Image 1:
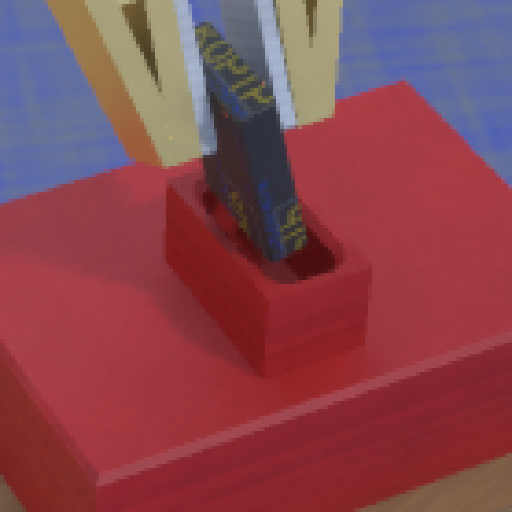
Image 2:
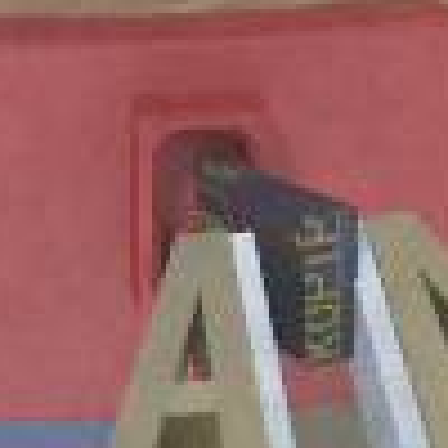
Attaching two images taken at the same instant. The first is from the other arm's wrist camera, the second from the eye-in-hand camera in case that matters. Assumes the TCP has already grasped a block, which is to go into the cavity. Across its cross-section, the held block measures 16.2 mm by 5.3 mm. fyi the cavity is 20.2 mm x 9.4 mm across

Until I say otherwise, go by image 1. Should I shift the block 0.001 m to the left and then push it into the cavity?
Not yet. That move goes the wrong way. Tilt the block's rear end 11.5° to the right and 11.3° further from the camera, pivoting on its leading end. Move the block 0.001 m to the right. Then guide it straight in.
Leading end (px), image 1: (256, 212)
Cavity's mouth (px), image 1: (268, 222)
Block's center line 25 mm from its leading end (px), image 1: (222, 71)
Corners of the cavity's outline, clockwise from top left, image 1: (193, 185), (260, 164), (345, 260), (276, 282)
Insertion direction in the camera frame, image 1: [-0.03, 0.73, 0.68]
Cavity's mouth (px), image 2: (206, 220)
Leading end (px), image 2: (219, 230)
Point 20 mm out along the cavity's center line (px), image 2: (231, 281)
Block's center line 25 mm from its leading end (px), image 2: (330, 287)
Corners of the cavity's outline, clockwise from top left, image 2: (161, 139), (251, 134), (250, 297), (160, 303)
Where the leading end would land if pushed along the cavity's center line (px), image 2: (217, 227)
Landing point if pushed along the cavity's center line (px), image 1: (256, 220)
